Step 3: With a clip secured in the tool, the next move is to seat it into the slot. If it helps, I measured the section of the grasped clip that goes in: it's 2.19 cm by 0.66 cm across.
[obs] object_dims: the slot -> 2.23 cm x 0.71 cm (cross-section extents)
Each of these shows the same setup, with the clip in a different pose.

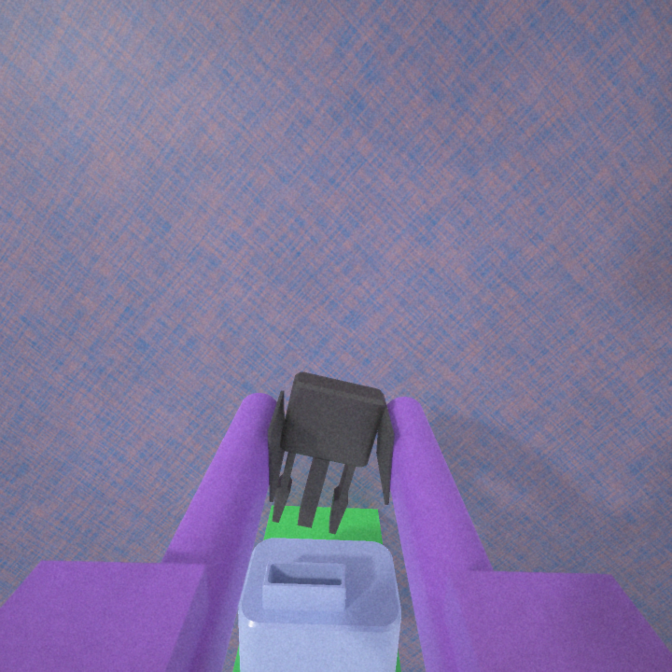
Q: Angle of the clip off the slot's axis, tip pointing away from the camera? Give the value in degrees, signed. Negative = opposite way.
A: 1
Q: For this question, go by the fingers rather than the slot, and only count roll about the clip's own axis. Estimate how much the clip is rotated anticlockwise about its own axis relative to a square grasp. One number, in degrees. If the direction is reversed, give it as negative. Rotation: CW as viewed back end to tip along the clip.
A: 0
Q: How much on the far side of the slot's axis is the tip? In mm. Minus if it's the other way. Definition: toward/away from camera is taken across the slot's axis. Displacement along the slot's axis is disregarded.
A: 5.4

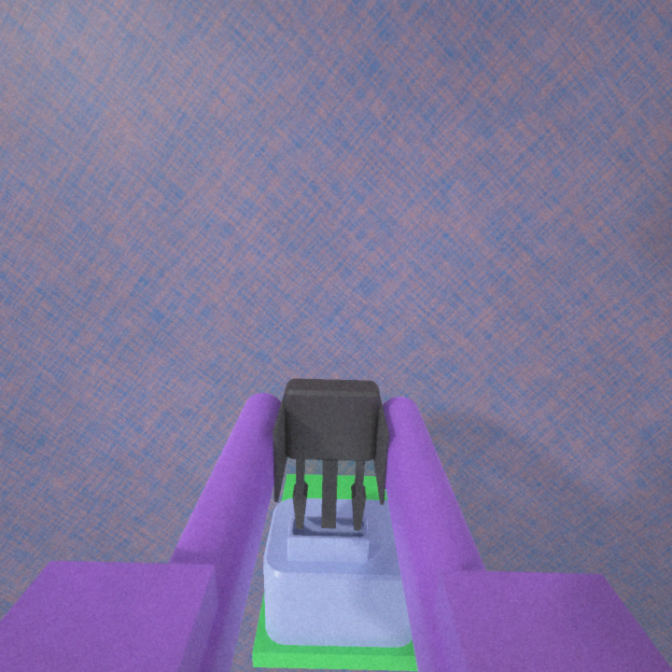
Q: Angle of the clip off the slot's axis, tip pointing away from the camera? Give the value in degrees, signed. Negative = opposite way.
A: 0
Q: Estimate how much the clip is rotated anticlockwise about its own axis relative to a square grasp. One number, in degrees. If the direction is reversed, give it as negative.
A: 0
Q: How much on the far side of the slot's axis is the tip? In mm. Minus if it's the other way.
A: 0.0

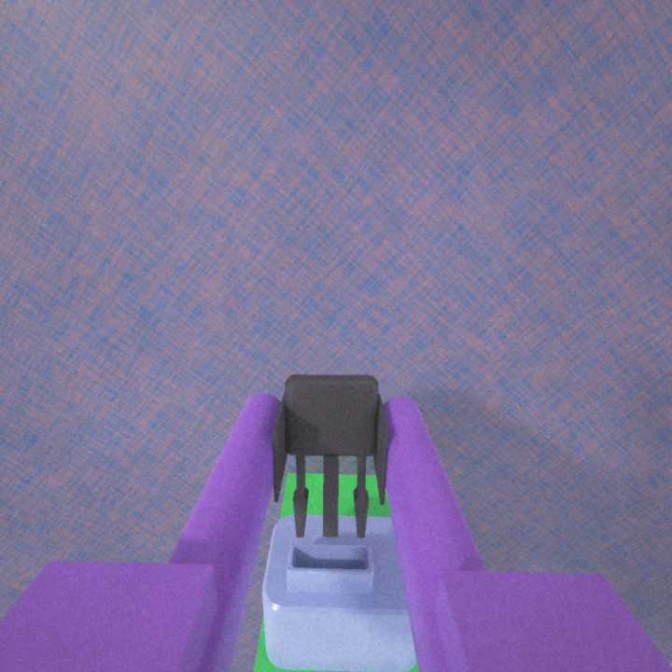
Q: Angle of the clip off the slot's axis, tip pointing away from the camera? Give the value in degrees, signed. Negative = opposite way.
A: -17
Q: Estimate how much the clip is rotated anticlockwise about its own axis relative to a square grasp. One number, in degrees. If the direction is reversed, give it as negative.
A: 0
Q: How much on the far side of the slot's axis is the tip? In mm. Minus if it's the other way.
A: 3.1

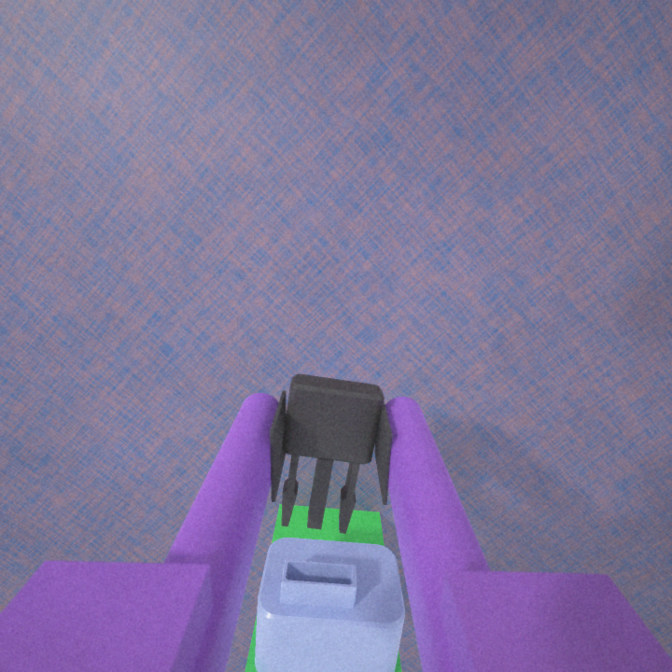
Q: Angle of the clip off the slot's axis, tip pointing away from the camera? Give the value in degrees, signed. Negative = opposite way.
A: -1
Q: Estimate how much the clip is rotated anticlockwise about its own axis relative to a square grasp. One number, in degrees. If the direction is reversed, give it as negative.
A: 1
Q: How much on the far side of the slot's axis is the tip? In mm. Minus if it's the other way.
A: -4.4

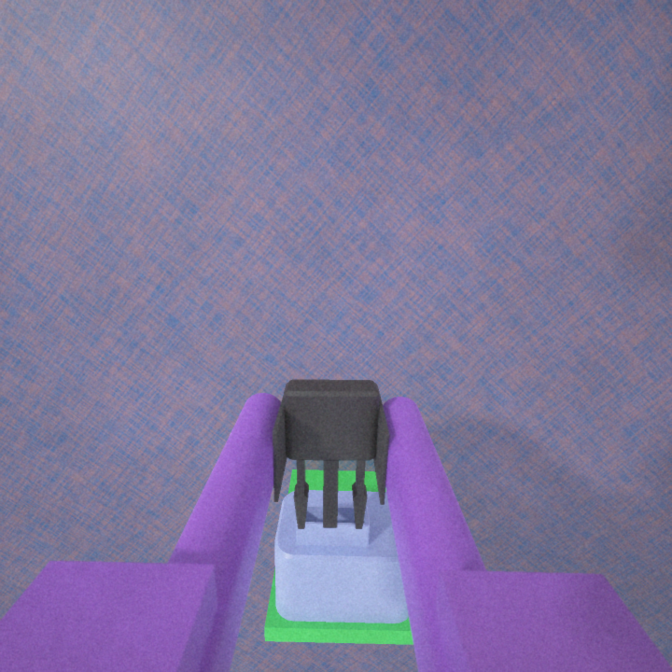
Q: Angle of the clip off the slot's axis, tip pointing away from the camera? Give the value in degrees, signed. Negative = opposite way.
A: 0
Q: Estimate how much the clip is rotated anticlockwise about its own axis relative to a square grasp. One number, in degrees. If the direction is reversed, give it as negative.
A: 1
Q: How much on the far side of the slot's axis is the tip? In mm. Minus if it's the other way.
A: -11.8
